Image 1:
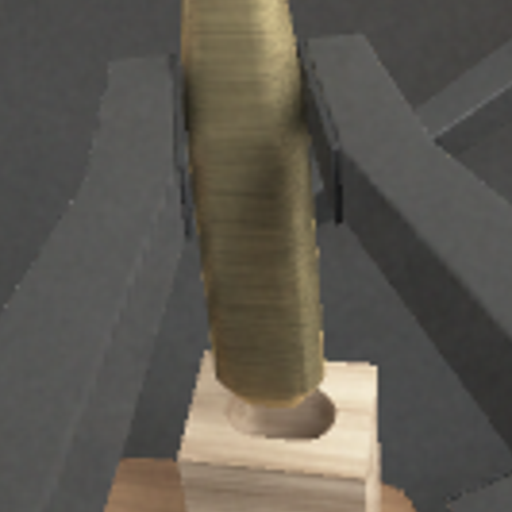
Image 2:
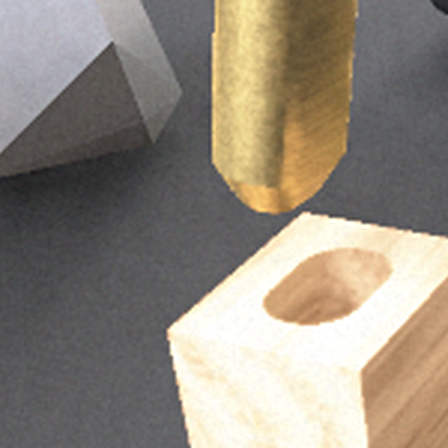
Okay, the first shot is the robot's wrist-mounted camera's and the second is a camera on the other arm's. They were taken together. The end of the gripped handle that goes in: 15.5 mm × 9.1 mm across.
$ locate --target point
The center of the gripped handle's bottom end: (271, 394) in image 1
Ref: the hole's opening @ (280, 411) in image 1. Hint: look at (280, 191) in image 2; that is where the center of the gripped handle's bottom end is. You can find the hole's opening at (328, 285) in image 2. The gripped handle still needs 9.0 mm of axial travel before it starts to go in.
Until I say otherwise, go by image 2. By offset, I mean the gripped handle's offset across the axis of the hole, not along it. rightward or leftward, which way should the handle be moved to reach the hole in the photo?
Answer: rightward
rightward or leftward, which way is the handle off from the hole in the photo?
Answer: leftward
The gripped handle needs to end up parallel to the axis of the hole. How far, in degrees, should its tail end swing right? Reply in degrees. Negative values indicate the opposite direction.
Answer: -9
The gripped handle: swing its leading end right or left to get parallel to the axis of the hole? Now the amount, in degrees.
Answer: 9 deg right
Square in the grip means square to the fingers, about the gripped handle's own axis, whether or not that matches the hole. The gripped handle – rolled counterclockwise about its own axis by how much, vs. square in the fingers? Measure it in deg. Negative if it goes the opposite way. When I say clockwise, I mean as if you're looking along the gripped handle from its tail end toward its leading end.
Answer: -18
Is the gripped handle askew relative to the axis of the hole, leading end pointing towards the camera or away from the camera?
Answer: away
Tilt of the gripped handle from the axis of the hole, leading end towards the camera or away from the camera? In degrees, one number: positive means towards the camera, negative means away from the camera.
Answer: -3
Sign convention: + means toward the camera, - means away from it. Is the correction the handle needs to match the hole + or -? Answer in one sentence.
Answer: The correction is +.
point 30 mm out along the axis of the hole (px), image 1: (267, 266)
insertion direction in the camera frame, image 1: [0.09, 0.78, 0.62]
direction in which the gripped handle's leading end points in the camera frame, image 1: [0.10, 0.87, 0.48]
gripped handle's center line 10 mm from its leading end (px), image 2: (284, 91)
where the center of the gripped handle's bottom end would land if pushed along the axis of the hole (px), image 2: (292, 277)
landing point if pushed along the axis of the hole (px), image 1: (275, 434)
